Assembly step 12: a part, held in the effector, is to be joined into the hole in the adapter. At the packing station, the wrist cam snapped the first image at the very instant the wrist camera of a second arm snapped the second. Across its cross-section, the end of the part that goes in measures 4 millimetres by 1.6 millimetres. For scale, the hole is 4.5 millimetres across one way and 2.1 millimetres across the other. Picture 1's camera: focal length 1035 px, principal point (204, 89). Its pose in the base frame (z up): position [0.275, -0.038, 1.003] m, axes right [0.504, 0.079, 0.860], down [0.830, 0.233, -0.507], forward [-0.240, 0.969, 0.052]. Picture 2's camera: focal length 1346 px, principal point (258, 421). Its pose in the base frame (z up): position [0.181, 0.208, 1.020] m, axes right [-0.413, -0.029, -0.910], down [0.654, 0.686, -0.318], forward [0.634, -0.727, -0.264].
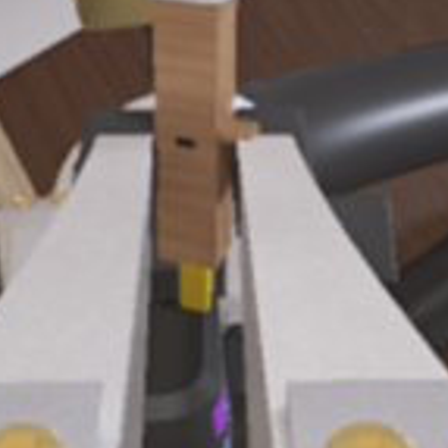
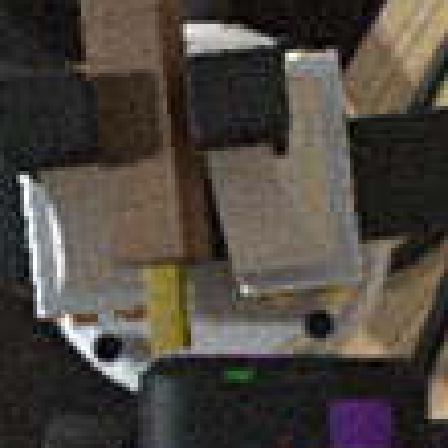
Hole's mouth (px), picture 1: (174, 300)
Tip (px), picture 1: (195, 305)
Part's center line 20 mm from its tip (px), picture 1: (195, 179)
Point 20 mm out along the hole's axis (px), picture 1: (155, 177)
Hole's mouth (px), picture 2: (201, 355)
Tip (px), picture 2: (172, 351)
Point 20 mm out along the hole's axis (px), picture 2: (200, 149)
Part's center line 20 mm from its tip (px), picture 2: (148, 150)
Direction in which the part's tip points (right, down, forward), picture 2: [0.11, 0.99, 0.05]
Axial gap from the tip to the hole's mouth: 0 mm
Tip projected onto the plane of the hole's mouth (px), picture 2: (172, 355)
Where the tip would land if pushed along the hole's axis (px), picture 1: (195, 307)

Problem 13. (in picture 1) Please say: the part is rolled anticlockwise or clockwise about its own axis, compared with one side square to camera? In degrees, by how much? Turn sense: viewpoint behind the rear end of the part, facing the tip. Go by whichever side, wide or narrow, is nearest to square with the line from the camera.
Unclear from this view: probably between 32° clockwise and 9° anticlockwise. I'd look again from closer, or from another side.

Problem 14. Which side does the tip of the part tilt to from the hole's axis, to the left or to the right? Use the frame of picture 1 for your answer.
Left

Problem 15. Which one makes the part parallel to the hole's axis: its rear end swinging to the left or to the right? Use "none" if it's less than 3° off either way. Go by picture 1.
Left

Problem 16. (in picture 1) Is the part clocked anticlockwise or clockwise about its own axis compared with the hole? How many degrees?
Can't tell exactly from this view: probably between 36° clockwise and 5° anticlockwise. I'd look again from closer, or from another side.

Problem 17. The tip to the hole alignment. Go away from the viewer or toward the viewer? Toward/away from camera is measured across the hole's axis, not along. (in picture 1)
Away

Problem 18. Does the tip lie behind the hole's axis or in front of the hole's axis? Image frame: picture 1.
In front

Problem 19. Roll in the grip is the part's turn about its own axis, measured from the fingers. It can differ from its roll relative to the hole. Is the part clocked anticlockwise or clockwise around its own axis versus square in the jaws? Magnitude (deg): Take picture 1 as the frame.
Unclear from this view: probably between 29° clockwise and 13° anticlockwise. I'd look again from closer, or from another side.
